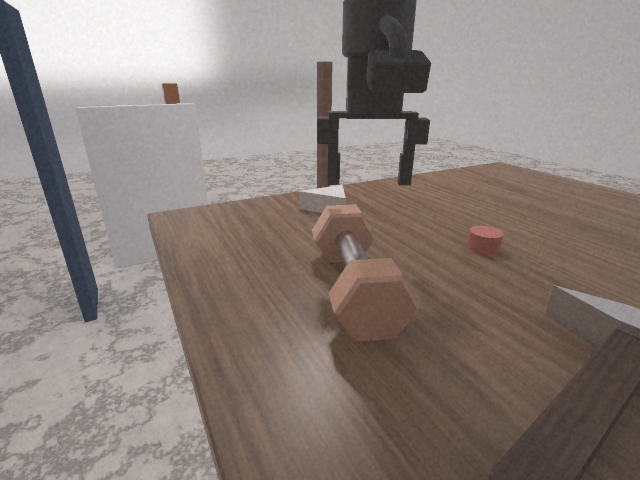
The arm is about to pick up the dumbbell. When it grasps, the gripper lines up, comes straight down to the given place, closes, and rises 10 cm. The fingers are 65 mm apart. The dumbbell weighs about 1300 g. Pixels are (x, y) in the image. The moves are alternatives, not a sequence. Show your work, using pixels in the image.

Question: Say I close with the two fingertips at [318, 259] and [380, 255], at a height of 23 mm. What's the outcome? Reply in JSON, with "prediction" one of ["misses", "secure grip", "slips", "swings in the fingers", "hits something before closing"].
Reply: Way in: clear.
The fingers overlap it by 19 mm from their tips.
Width at the pads: 23 mm
Once gripped, the pads press on it head-on.
Weight: about 1300 g
Center of mass: [355, 261], 22 mm horizontally from the middle of where it's gripped
That's more twist than the pads can resist.
Answer: {"prediction": "swings in the fingers"}

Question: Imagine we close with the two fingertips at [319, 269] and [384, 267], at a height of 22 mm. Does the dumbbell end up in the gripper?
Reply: Way in: clear.
The fingers overlap it by 20 mm from their tips.
Width at the pads: 24 mm
Once gripped, the pads press on it head-on.
Weight: about 1300 g
Center of mass: [355, 261], 0 mm horizontally from the middle of where it's gripped
The pads can hold that.
Answer: Yes.

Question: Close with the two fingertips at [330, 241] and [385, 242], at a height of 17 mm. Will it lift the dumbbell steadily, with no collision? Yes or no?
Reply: Way in: a finger hits the dumbbell at [328, 208].
Answer: No

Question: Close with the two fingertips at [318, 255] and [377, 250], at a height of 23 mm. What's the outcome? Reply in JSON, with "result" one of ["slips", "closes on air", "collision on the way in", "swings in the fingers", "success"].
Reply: Way in: clear.
The fingers overlap it by 19 mm from their tips.
Width at the pads: 24 mm
Once gripped, the pads press on it about 5° from head-on.
Weight: about 1300 g
Center of mass: [355, 261], 31 mm horizontally from the middle of where it's gripped
That's more twist than the pads can resist.
Answer: {"result": "swings in the fingers"}

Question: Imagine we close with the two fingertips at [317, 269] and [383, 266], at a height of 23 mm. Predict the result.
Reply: Way in: clear.
The fingers overlap it by 19 mm from their tips.
Width at the pads: 23 mm
Once gripped, the pads press on it head-on.
Weight: about 1300 g
Center of mass: [355, 261], 0 mm horizontally from the middle of where it's gripped
The pads can hold that.
Answer: It's held firmly, and lifts cleanly.
